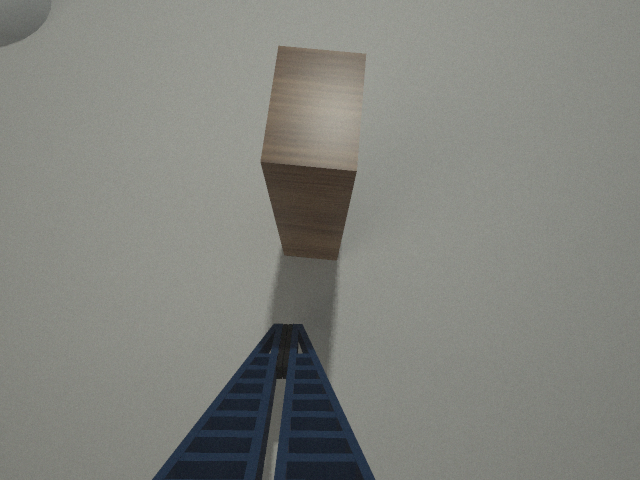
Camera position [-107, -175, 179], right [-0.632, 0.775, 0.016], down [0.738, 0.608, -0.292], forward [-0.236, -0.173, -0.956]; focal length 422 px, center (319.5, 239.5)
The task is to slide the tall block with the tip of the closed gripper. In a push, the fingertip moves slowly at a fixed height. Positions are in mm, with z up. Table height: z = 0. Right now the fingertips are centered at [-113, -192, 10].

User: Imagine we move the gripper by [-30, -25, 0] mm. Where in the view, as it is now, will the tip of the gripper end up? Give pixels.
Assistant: [289, 234]

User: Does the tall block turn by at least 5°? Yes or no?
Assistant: Yes
